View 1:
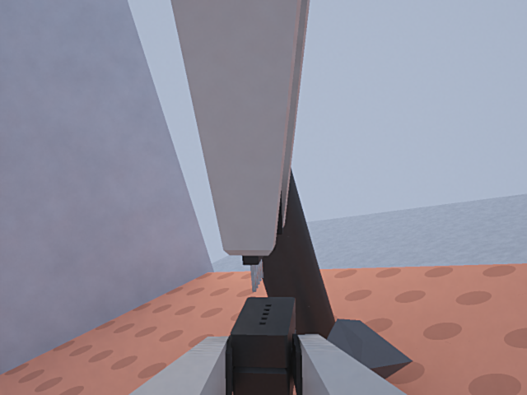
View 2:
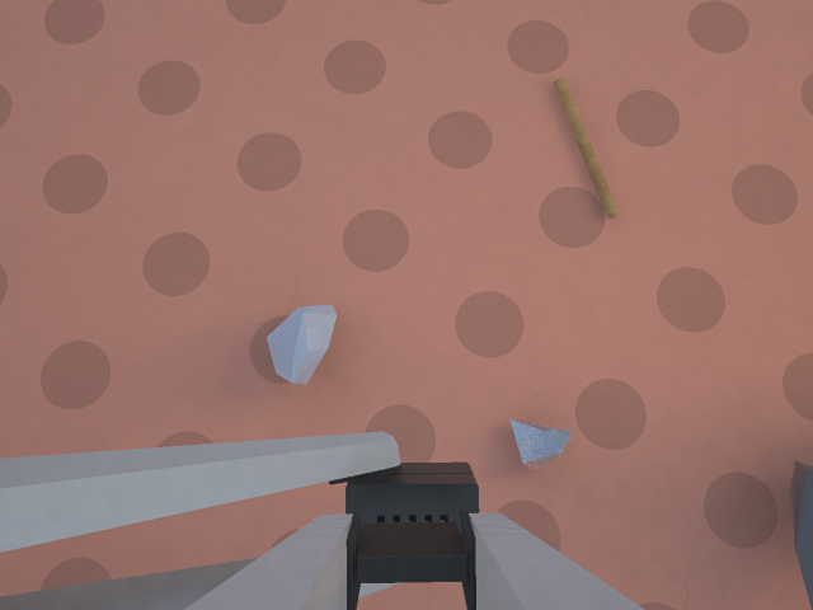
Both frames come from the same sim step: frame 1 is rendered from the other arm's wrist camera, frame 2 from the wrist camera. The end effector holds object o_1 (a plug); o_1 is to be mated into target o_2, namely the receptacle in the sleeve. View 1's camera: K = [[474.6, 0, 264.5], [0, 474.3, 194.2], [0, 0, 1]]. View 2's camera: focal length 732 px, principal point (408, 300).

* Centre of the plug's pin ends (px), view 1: (258, 284)
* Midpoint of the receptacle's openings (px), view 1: (265, 314)
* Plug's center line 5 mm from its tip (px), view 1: (256, 267)
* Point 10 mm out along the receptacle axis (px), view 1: (264, 281)
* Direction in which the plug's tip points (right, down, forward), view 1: [0.08, 0.99, 0.09]
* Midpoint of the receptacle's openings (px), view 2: (412, 519)
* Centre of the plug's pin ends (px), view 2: (408, 523)
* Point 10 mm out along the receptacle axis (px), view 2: (412, 533)
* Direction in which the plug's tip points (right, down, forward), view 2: [-0.02, 0.06, 1.00]
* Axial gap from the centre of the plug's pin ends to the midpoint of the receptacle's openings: 9.3 mm
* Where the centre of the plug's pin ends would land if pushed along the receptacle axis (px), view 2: (408, 511)
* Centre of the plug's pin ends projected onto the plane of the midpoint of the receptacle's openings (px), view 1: (259, 314)
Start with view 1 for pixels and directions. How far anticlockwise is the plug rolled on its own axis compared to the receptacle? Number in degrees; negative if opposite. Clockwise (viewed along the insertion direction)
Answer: 0
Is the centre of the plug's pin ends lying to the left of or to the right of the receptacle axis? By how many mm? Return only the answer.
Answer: Left, 1.8 mm
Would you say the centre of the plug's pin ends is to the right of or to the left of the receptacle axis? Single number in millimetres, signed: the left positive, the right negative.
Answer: 1.8
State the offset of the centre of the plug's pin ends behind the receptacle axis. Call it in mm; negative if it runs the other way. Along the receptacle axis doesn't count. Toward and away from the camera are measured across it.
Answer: -0.6
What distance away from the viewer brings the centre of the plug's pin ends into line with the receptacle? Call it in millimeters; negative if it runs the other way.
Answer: 0.6
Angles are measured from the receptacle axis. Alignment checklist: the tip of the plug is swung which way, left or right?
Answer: right
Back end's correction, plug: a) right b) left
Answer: a
